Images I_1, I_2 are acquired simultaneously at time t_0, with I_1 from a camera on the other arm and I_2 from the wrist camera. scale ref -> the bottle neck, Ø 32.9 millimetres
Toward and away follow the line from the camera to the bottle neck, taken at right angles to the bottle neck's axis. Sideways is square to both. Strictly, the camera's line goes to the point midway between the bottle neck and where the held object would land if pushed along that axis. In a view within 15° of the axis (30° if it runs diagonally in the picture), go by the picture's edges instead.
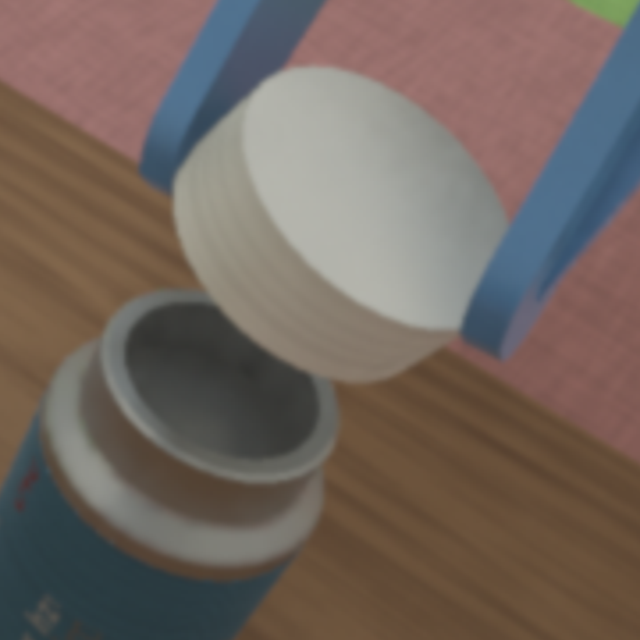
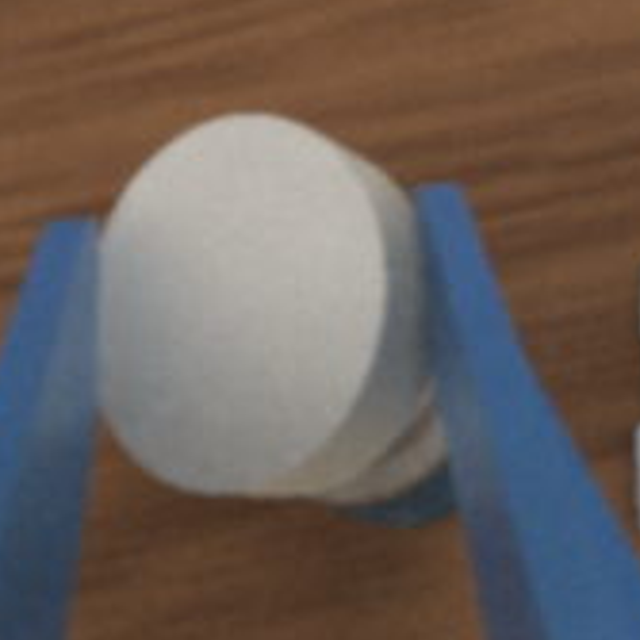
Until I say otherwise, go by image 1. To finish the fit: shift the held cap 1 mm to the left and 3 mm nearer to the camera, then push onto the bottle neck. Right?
No. Tilt the held cap's tail end 16.2 degrees to the left, pivoting on its leading end. Then make that move, and slide it straight on.
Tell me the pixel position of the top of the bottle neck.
(220, 377)
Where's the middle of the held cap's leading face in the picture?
(300, 249)
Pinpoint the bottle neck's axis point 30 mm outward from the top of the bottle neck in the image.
(303, 235)
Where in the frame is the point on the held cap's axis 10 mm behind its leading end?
(351, 212)
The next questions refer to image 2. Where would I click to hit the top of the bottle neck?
(326, 320)
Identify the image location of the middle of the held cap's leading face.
(292, 308)
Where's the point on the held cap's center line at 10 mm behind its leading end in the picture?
(251, 296)
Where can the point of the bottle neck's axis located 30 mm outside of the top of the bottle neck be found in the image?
(282, 271)
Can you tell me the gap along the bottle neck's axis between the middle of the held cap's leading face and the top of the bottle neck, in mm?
25
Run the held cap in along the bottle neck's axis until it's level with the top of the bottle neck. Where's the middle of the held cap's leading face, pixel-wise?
(328, 344)
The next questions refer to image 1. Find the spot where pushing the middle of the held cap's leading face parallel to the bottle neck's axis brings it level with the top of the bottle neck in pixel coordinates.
(232, 366)
